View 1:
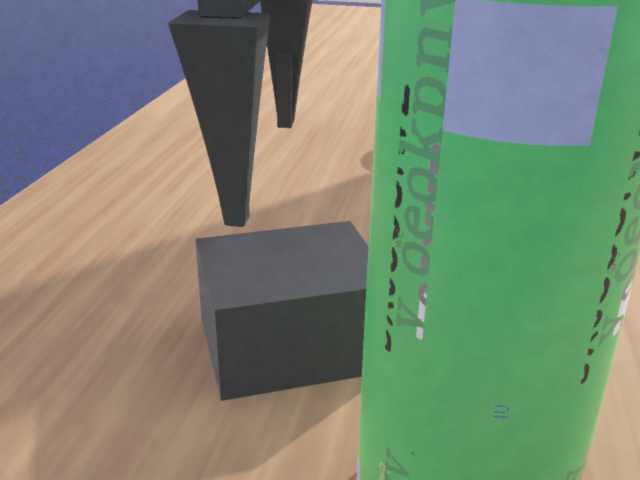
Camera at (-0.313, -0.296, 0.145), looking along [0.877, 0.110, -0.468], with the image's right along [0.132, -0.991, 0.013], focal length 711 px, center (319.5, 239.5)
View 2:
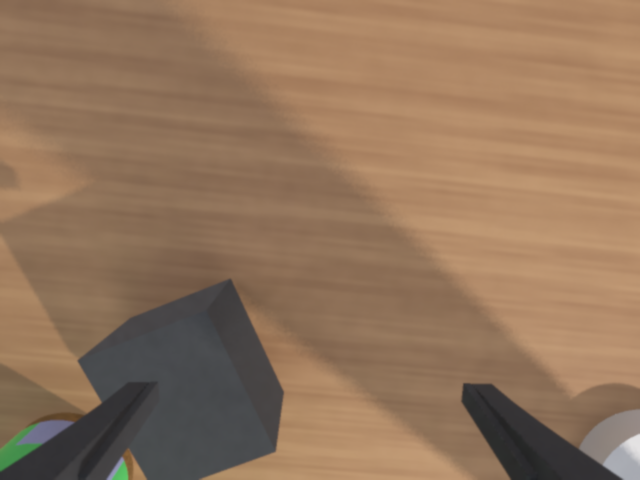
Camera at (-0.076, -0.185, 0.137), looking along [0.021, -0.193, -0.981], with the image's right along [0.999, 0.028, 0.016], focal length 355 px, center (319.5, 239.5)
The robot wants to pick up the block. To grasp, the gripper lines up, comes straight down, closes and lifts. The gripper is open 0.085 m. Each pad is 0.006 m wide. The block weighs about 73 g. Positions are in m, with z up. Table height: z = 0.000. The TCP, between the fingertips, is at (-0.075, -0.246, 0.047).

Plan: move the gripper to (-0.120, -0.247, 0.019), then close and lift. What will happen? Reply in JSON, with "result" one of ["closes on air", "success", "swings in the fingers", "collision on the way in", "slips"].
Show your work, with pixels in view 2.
Open fingertips: (68, 341) and (307, 343)
Their height above the table: 0.019 m
Way in: clear.
The fingers overlap it by 0.014 m from their tips.
Width at the pads: 0.049 m
Once gripped, the pads press on it about 10° from head-on.
Weight: about 73 g
Center of mass: (196, 378), 0.017 m horizontally from the middle of where it's gripped
The pads can hold that.
Answer: {"result": "success"}

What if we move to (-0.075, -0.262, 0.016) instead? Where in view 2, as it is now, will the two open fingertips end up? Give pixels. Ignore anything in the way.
(197, 379) and (423, 380)

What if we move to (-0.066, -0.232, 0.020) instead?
(217, 306) and (459, 308)

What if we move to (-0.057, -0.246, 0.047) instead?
(225, 391) and (525, 392)
